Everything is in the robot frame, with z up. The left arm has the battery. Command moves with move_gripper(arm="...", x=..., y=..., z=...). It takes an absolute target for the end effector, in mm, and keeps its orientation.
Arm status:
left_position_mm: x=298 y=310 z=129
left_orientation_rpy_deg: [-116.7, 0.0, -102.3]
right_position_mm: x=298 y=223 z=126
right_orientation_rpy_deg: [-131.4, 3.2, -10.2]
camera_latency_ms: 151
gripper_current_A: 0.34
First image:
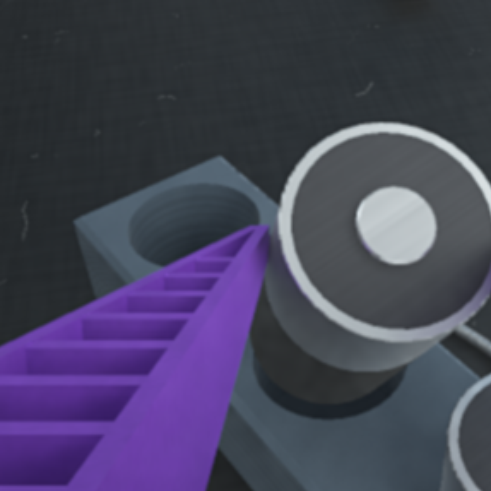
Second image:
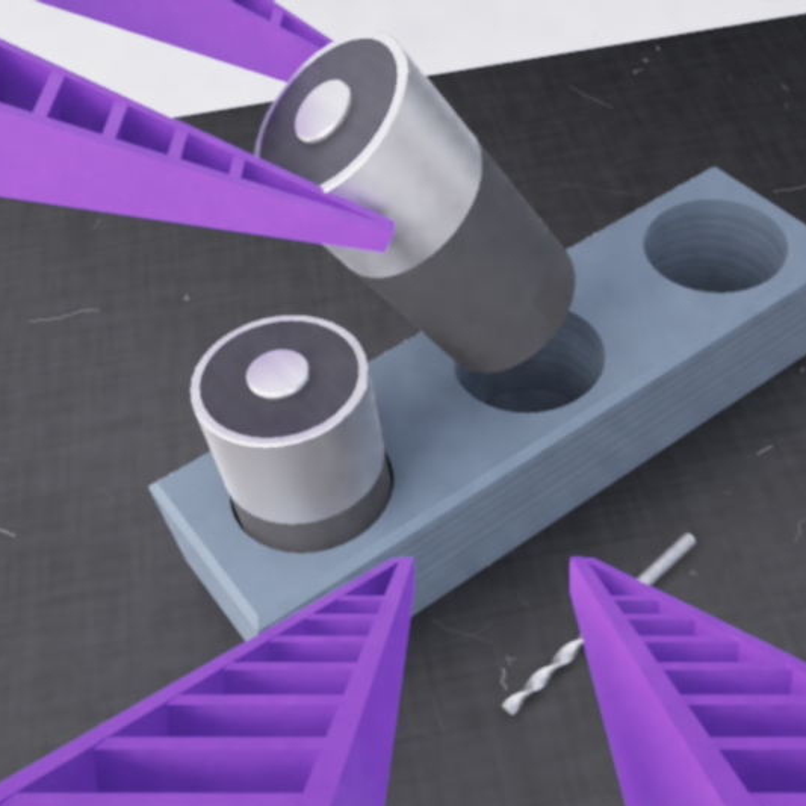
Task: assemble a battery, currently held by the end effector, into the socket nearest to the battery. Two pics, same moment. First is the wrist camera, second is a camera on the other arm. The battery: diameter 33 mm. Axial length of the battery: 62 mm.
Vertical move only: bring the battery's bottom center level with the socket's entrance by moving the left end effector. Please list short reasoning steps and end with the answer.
Now at x=298 y=310 z=129
Move by x=0 y=0 z=-15
x: 298 + 0 = 298
y: 310 + 0 = 310
z: 129 - 15 = 114
Answer: move_gripper(arm="left", x=298, y=310, z=114)
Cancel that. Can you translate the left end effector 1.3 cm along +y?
move_gripper(arm="left", x=298, y=323, z=129)
